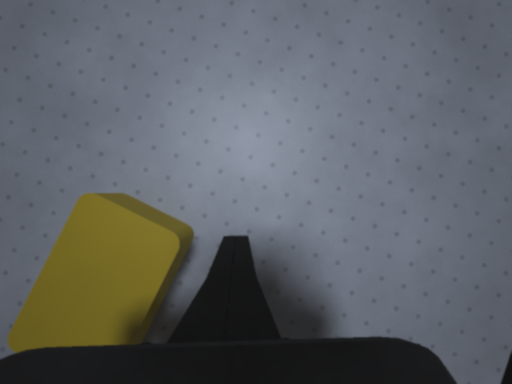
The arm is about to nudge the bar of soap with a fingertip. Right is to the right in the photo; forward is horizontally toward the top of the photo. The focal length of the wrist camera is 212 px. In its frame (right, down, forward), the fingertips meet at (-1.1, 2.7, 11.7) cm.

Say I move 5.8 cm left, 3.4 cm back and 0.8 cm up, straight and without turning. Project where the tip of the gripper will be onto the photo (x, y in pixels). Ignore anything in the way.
(121, 312)

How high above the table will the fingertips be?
2.7 cm

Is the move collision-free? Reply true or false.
false
